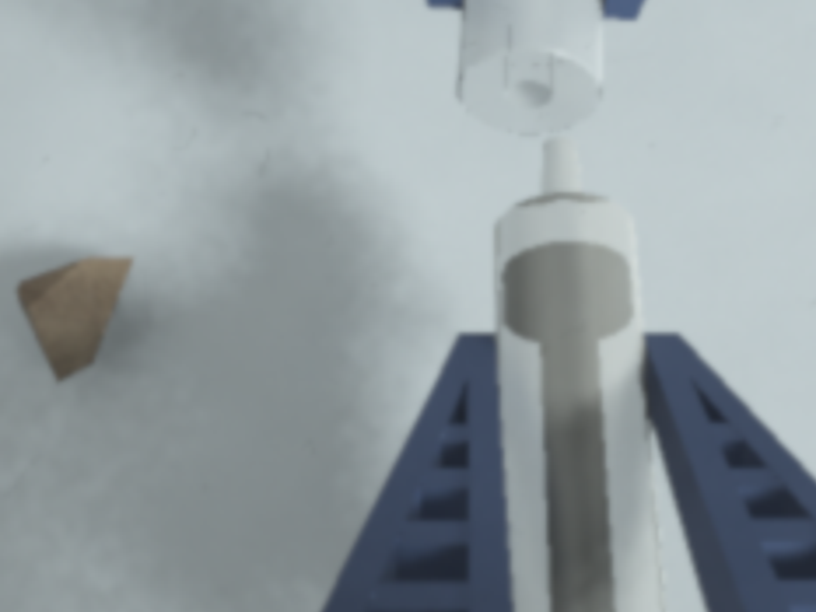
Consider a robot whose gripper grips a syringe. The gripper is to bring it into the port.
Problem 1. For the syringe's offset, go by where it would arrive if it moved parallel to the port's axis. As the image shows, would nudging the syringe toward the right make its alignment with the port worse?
Yes

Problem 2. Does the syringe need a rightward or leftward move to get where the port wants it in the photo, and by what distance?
Leftward, 4.1 mm

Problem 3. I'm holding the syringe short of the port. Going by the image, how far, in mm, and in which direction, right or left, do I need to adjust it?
4.1 mm, left

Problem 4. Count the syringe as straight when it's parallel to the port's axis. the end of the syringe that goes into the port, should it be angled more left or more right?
right

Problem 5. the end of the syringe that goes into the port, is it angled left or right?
left

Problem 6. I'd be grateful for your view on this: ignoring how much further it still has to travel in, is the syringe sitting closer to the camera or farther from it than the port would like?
farther

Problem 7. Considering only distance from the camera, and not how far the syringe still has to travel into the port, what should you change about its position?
Move it closer to the camera

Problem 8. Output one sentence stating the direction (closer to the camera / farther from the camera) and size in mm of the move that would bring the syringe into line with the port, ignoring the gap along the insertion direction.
Move it 7.7 mm closer to the camera.

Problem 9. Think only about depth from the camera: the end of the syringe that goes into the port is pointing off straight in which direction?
Away from the camera

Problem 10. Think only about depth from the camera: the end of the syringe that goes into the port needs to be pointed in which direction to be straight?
Toward the camera

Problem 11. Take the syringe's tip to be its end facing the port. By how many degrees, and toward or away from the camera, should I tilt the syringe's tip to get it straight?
3 degrees, toward the camera.
